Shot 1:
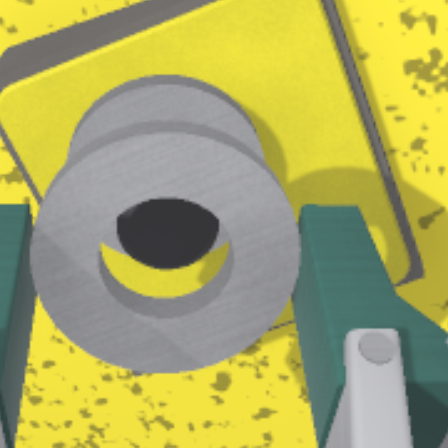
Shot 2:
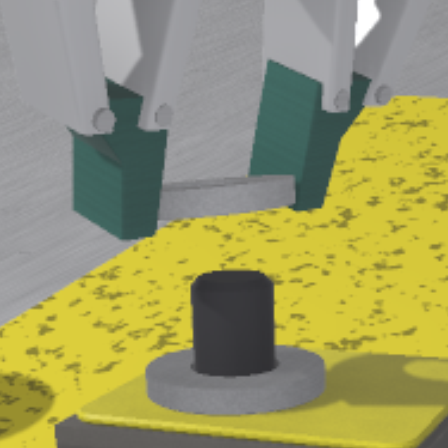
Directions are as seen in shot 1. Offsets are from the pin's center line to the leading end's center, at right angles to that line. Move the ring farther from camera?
Yes
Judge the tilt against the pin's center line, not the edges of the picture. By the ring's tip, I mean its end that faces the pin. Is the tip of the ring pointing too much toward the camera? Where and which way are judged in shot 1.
No
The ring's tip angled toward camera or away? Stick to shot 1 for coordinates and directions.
away
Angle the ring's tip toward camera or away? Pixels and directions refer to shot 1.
toward
